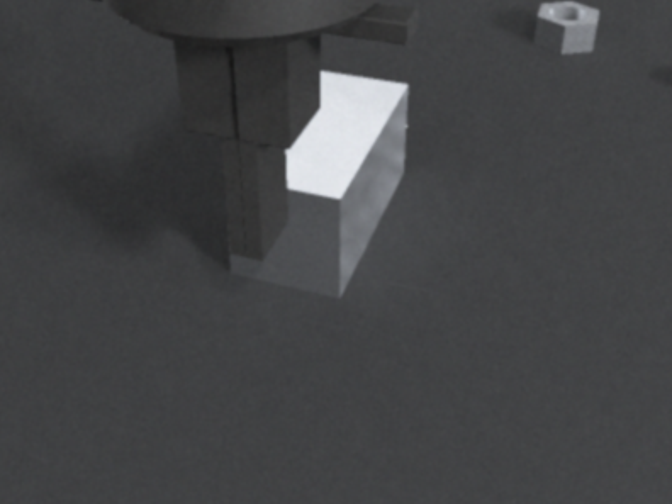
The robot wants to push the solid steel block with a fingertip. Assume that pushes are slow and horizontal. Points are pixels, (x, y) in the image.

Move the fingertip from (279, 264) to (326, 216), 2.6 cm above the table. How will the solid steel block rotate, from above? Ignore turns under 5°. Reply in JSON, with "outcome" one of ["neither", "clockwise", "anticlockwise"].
{"outcome": "anticlockwise"}
